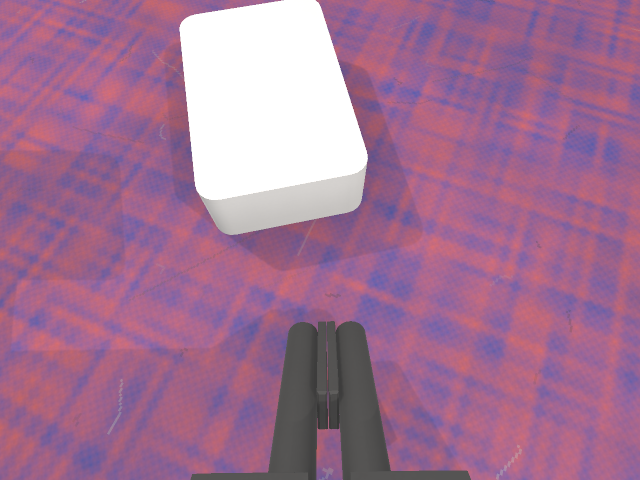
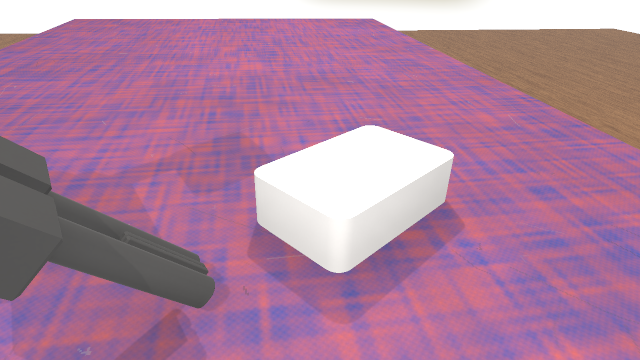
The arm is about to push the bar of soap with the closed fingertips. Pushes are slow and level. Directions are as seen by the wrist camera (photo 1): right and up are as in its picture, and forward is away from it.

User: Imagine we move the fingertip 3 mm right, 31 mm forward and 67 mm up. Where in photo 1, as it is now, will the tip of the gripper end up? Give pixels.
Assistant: (333, 129)

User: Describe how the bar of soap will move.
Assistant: It slides, and turns counterclockwise by about 15° (seen from above).

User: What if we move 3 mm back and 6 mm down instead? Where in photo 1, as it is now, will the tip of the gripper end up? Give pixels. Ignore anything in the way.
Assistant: (325, 359)

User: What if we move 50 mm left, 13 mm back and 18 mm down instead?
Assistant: (133, 420)
